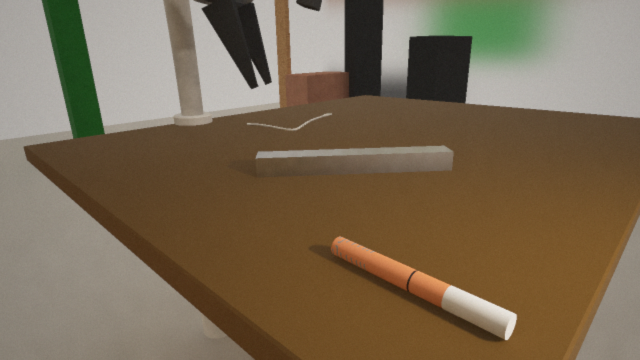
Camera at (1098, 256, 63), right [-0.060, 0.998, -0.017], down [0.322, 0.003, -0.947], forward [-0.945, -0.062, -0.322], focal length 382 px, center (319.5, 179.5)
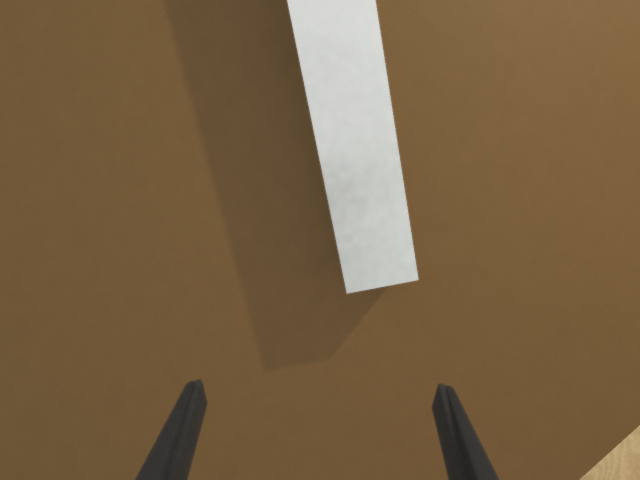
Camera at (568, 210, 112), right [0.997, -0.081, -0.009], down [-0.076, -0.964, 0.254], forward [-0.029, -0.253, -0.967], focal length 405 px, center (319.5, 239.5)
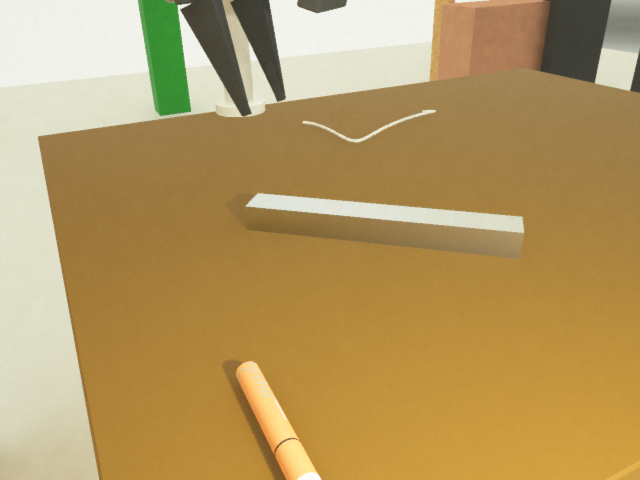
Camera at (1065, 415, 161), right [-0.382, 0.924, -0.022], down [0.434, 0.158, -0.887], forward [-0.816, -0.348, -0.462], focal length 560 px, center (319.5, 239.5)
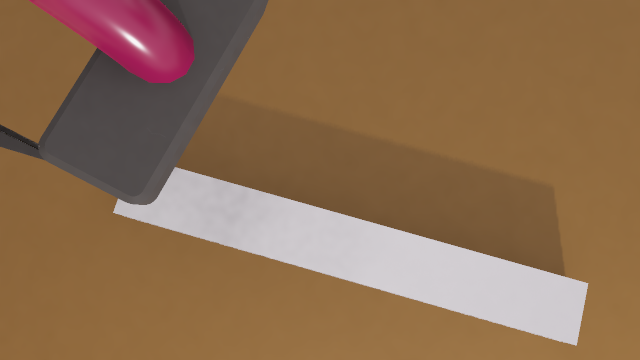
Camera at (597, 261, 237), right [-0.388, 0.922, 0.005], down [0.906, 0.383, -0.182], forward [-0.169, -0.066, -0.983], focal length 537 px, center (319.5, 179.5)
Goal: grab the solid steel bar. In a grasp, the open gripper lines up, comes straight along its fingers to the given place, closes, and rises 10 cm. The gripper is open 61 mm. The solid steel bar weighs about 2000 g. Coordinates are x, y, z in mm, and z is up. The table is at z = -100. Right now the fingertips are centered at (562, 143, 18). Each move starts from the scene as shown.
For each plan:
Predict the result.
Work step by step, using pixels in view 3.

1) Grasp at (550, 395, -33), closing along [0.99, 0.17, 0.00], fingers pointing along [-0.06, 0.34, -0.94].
Open fingertips: (520, 193) and (515, 169)
Their height above the table: 67 mm
Way in: clear.
Between the pads: nothing. They close 41 mm short of it.
Answer: The fingers miss it, and close on air.

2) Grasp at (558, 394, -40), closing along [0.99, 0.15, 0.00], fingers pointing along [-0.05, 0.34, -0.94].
Open fingertips: (516, 203) and (512, 178)
Their height above the table: 60 mm
Way in: clear.
Between the pads: nothing. They close 33 mm short of it.
Answer: The fingers miss it, and close on air.
